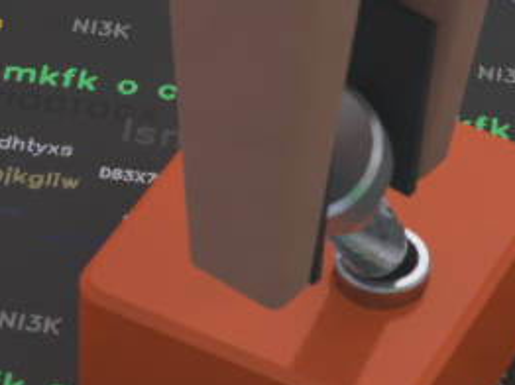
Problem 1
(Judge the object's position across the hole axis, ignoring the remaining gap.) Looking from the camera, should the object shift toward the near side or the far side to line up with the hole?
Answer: Far side
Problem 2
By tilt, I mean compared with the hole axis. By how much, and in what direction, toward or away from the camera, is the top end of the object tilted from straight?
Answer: 31° toward the camera
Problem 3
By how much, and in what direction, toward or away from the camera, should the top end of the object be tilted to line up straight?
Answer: 31° away from the camera
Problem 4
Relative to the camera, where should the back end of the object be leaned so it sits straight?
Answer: Away from the camera
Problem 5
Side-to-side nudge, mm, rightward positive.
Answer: 1 mm
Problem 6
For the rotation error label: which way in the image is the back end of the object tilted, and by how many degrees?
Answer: Left, 12°
